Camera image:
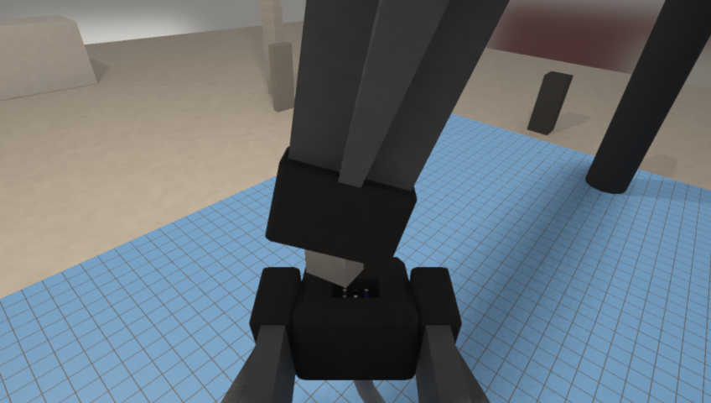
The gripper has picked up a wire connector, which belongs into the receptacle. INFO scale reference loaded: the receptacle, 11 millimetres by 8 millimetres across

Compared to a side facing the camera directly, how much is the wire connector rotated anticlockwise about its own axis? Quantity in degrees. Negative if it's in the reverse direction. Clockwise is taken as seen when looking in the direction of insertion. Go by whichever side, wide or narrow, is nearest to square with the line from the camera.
-34.1
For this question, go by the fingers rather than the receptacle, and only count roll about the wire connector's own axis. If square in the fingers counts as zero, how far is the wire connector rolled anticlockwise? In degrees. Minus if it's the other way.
-29.0
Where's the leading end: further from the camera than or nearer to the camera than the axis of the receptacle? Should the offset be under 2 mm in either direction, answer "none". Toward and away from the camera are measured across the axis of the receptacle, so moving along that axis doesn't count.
none
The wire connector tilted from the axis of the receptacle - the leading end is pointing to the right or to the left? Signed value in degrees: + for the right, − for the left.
-0.2
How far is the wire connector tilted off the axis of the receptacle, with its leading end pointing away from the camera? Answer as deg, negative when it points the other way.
6.8
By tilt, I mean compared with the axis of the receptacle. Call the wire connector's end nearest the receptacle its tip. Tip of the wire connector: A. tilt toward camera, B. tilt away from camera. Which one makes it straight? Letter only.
A
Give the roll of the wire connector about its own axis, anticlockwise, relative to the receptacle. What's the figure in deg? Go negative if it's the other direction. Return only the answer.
-30.4
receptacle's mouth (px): (355, 287)
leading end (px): (335, 271)
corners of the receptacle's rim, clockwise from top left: (332, 278), (378, 278), (380, 297), (330, 297)
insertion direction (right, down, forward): [0.00, 0.94, 0.33]
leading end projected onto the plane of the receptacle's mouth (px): (335, 285)
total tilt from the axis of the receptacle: 6.8°
